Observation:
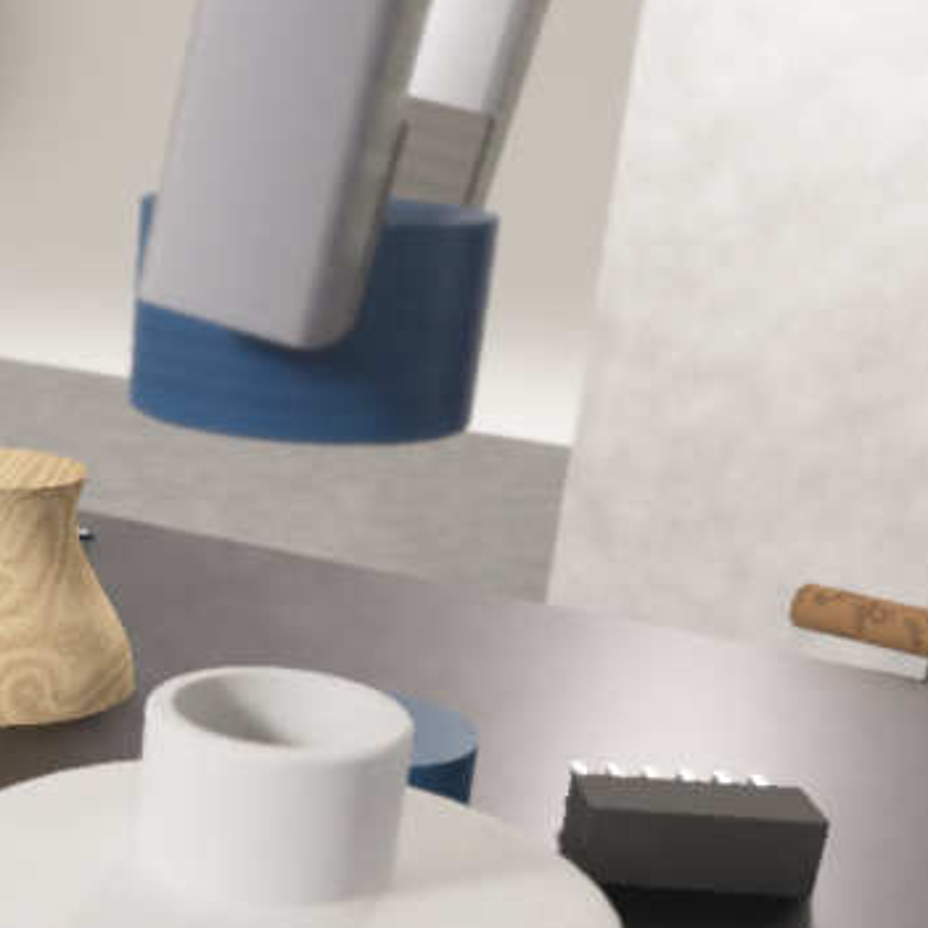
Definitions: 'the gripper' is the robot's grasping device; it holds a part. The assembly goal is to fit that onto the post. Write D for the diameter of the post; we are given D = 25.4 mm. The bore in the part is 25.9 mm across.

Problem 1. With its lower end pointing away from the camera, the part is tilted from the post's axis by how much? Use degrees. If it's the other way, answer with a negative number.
0

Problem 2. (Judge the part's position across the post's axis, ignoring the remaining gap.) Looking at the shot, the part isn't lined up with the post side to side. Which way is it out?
Left

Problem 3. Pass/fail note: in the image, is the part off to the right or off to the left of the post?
Off to the left
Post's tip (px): (279, 708)
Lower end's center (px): (298, 410)
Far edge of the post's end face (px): (283, 668)
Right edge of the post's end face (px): (408, 720)
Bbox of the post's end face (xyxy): [152, 667, 408, 755]
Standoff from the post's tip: 28 mm
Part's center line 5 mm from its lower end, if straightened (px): (303, 353)
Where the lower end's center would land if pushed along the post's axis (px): (268, 707)
